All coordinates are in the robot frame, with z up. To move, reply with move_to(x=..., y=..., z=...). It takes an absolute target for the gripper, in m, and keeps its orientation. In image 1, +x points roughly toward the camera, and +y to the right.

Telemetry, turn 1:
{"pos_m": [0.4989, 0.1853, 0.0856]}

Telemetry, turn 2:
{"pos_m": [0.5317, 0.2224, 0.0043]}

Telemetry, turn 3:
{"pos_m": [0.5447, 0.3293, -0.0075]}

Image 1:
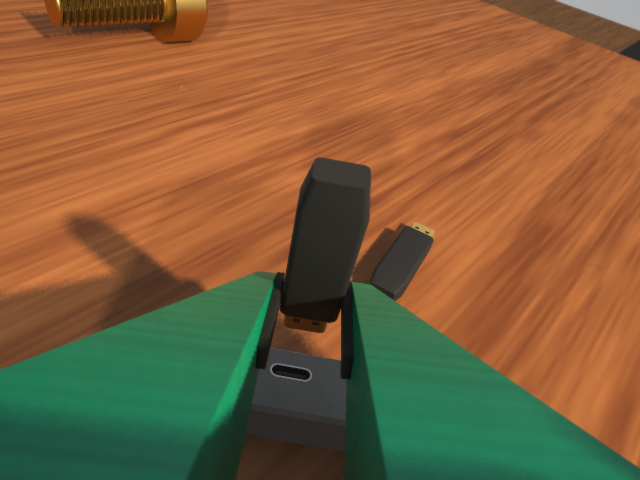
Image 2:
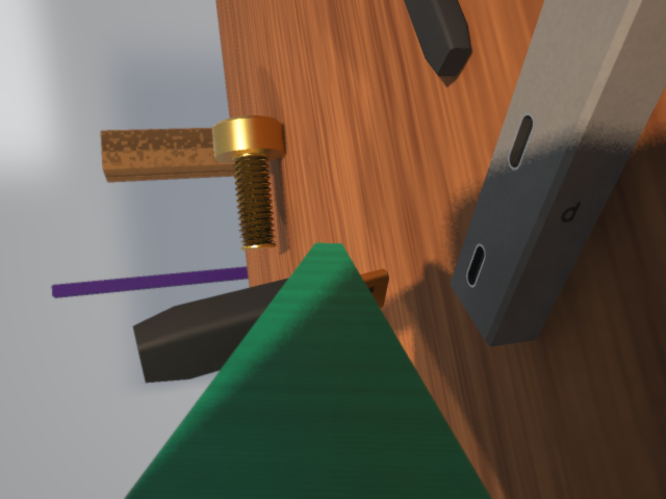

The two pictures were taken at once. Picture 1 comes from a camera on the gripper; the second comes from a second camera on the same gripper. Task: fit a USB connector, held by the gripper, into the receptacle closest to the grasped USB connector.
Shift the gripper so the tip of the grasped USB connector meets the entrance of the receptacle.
move_to(x=0.5418, y=0.3294, z=-0.0264)
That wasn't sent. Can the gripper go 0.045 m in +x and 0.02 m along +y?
move_to(x=0.5897, y=0.3493, z=-0.0075)
